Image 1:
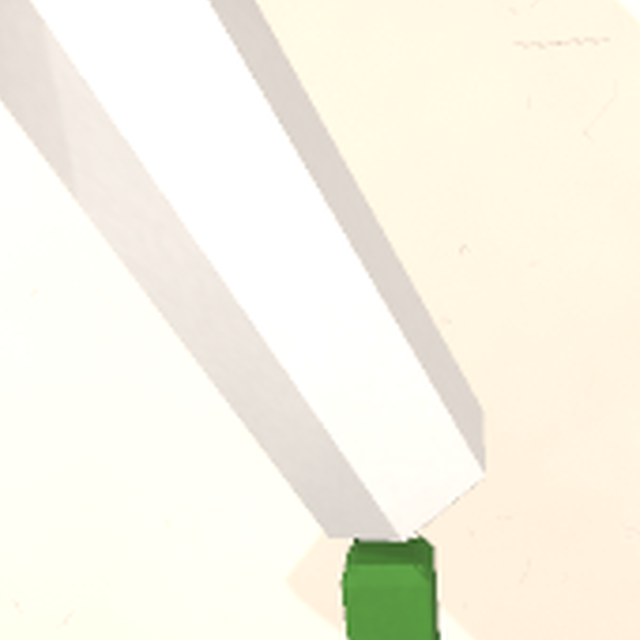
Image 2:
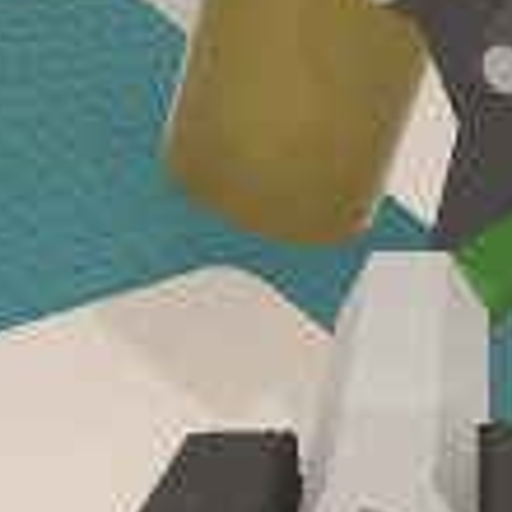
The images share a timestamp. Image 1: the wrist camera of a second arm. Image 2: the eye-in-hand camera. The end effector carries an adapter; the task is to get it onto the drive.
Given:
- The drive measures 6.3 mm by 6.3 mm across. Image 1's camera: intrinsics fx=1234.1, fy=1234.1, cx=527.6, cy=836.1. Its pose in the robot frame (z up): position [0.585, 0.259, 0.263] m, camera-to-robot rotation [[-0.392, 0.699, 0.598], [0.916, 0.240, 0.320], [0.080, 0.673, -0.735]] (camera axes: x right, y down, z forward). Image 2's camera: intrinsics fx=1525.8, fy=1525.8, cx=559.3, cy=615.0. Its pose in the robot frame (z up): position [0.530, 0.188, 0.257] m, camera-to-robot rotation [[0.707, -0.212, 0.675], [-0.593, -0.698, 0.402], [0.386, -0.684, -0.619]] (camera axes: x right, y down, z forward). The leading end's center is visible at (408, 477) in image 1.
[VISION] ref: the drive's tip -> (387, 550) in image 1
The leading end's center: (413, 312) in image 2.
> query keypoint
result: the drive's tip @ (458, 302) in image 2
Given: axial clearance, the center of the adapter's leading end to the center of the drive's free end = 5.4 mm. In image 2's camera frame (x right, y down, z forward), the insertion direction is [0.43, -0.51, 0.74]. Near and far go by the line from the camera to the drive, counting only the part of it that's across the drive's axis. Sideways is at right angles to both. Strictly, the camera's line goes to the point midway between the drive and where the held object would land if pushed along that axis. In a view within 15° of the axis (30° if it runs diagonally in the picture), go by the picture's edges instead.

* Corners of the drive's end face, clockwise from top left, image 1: (354, 535), (425, 534), (422, 567), (347, 568)
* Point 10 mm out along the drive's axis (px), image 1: (375, 412)
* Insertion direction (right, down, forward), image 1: [0.01, 0.77, 0.63]
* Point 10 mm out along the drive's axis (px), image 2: (404, 341)
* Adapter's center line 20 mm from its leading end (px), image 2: (403, 402)
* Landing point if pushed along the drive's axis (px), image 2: (442, 291)
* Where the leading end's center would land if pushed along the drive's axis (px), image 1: (413, 550)
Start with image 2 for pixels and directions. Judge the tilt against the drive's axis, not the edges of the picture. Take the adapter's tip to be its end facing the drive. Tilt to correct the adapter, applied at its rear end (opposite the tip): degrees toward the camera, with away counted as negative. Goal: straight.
-23.4°
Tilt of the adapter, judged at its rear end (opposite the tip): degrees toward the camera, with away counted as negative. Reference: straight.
23.4°
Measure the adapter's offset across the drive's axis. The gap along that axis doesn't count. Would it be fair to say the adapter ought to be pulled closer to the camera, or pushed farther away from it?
pulled
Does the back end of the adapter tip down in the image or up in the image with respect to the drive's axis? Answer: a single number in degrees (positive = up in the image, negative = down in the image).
-15.9
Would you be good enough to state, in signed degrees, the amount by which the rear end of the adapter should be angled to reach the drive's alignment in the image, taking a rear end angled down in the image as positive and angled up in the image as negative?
-15.9°
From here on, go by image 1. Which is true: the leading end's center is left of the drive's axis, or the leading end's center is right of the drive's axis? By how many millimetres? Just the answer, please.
1.9 mm right
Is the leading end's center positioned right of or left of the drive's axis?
Right
